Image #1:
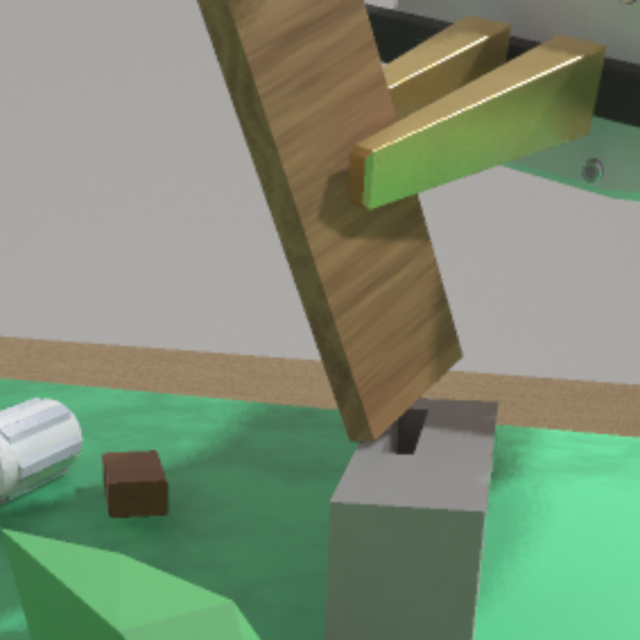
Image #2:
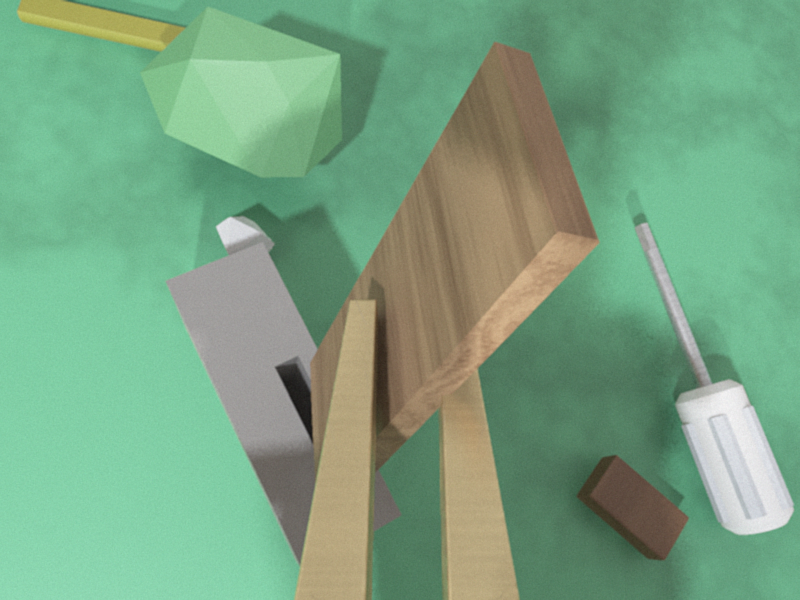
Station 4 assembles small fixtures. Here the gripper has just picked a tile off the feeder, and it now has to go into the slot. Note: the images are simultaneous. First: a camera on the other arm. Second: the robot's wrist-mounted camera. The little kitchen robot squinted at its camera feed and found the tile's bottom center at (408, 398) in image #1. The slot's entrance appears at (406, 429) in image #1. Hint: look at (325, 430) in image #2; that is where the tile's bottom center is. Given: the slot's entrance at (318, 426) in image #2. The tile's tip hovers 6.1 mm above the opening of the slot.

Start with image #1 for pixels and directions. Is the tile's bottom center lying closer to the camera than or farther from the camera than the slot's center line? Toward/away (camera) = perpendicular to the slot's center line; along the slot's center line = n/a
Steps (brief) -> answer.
Bottom at (408, 398), slot at (406, 429)
Gap along the axis ≈ 6.1 mm
Pushed straight in, it lands at (406, 427)
Its miss has a component of 2.6 px farther from the camera
Scale that way ≈ 1.24 px/mm
Offset = 2.6 / 1.24 = 2.1 mm
Answer: farther

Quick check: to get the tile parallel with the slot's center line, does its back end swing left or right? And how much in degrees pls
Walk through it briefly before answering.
Bottom at (408, 398)
50 mm back along its center line: (332, 156)
If it were straight, that would be at (426, 133)
The difference has a component of 90.9 px left
At about 5.39 px/mm, that's 90.9 / 5.39 = 16.9 mm
Its back end leans asin(16.9 / 50) = 20° that way, so its bottom points right
Answer: 20° right

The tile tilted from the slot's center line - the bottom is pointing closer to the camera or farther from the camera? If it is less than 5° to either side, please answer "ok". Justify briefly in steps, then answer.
If it were straight, the tile would be seen about 77° from end-on
It's seen about 69° from end-on
Its back end leans 77 - 69 = 8° closer to the camera, so its bottom points farther from the camera
Answer: farther

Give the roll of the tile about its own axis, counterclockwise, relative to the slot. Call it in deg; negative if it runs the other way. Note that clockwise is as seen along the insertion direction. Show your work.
Across its bottom, its midline runs from (396, 399) to (421, 397)
Matched to the slot, that would run from (394, 402) to (423, 394)
So it's rolled about 27° clockwise
Answer: -27

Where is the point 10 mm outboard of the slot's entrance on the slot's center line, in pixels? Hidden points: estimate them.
(409, 381)

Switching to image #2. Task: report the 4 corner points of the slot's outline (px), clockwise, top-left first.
(274, 366), (298, 355), (364, 487), (340, 500)

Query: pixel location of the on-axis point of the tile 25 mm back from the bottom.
(360, 381)

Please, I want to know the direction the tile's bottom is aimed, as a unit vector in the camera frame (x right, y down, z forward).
[-0.39, 0.55, 0.74]

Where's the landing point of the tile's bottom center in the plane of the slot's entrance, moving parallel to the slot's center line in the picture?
(323, 433)

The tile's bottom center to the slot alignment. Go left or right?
left

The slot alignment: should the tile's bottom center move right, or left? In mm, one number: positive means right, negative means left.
-1.1

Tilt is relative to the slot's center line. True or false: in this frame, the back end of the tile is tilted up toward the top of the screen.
True

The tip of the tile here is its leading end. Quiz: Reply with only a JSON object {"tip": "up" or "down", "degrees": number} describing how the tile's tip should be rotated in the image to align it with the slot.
{"tip": "up", "degrees": 18}
